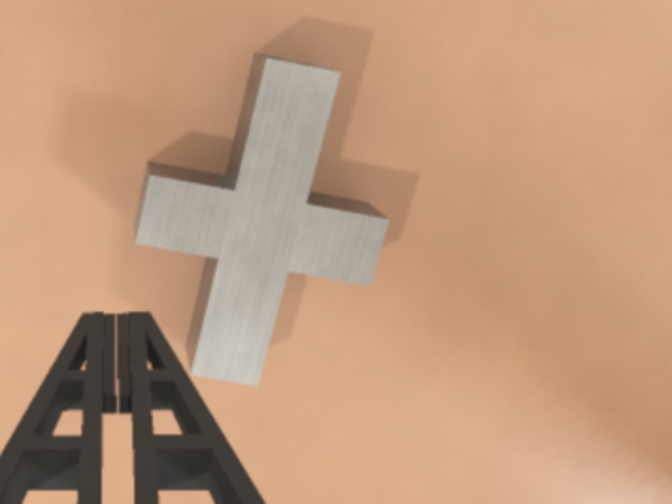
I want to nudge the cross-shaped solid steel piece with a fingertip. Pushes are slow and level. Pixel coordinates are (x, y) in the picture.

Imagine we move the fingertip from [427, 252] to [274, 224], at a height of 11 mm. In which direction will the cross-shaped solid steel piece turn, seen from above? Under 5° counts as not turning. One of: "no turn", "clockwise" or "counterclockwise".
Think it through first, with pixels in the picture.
In the picture, it goes mostly left.
The center of mass is at [255, 222].
The push's line passes through the center of mass.
Pushing left, through the center of mass, slides it with almost no turn.
Answer: no turn
